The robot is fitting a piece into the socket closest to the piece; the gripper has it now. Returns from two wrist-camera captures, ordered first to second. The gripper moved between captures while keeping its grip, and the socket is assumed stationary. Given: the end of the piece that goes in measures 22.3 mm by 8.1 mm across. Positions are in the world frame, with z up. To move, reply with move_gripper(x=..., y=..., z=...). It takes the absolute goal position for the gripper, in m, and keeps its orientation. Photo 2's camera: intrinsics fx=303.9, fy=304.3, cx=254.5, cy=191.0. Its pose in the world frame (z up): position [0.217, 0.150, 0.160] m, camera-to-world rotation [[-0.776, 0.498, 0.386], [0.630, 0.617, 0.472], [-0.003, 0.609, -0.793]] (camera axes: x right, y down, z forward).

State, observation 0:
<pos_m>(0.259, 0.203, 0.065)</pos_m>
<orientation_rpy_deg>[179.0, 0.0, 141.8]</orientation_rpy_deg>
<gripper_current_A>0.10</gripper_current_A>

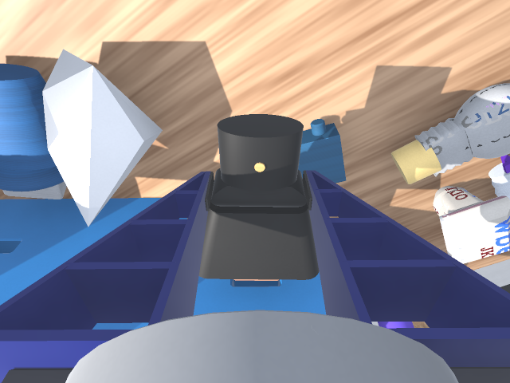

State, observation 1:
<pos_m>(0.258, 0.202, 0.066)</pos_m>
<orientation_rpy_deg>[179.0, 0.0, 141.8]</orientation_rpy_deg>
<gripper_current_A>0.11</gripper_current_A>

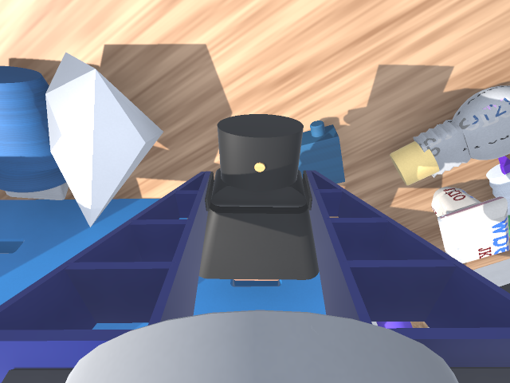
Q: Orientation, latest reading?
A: [179.0, 0.0, 141.8]
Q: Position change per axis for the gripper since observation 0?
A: (-0.001, -0.001, 0.001)
